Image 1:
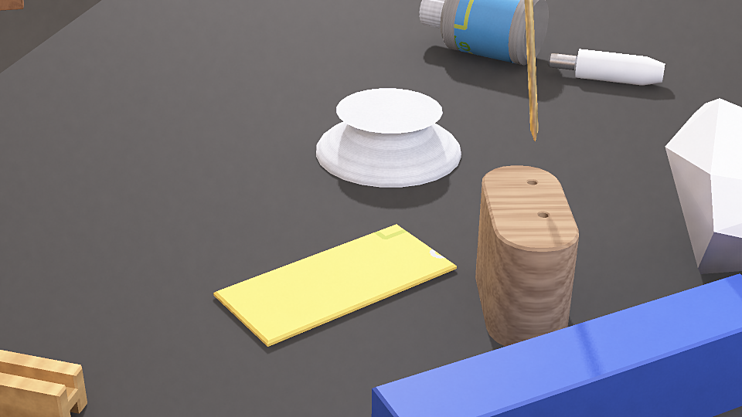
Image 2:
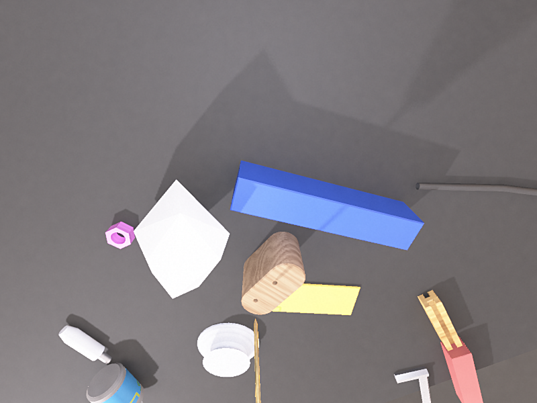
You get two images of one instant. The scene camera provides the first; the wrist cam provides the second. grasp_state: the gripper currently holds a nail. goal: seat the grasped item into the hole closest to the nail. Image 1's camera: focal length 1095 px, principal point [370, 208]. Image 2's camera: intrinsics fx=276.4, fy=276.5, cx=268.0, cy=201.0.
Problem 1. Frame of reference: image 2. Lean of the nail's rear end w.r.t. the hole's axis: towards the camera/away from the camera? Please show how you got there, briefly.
If it were straight, the nail would be seen about 51° from end-on
It's seen about 58° from end-on
Its rear end leans 58 - 51 = 7° away from the camera, so its leading end points towards the camera
Final answer: away
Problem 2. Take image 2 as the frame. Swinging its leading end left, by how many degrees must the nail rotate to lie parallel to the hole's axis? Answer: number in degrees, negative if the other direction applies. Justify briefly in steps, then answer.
Leading end at [255, 318]
30 mm back along its center line: [257, 382]
If it were straight, that would be at [254, 378]
The difference has a component of 2.9 px right
At about 2.33 px/mm, that's 2.9 / 2.33 = 1.2 mm
Its rear end leans asin(1.2 / 30) = 2° that way, so its leading end points left
Final answer: -2
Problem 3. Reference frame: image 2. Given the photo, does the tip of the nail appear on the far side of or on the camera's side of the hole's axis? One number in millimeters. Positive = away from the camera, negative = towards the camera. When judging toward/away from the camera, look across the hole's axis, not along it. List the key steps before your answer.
Image 2: leading end at [255, 318], hole at [255, 300]
Image 1: leading end at [534, 141], hole at [532, 181]
Let g be the gap along the axis, d the offset away from image 2's camera, and s the offset to the right in image 2
s ≈ 0.0 mm
In image 2 it looks 8.9 mm out along the axis: 0.74 g + 0.68 d = 8.9
In image 1 it looks -0.3 mm across the axis (right is positive): -0.77 d - 0.64 s = -0.3
Solving: g = 11.7 mm, d = 0.4 mm
Final answer: +0.4
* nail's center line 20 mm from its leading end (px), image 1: [531, 66]
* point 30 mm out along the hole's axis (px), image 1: [542, 74]
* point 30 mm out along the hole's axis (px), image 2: [255, 351]
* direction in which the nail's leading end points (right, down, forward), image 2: [-0.07, -0.58, 0.81]
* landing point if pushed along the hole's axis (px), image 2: [255, 301]
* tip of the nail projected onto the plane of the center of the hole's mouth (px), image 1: [531, 181]
